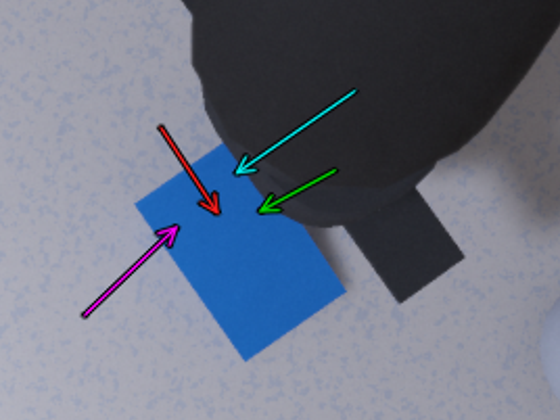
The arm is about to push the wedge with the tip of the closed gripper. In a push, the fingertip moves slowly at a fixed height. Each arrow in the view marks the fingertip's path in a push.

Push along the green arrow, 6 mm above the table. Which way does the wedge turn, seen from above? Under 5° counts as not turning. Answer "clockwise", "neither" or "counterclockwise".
neither
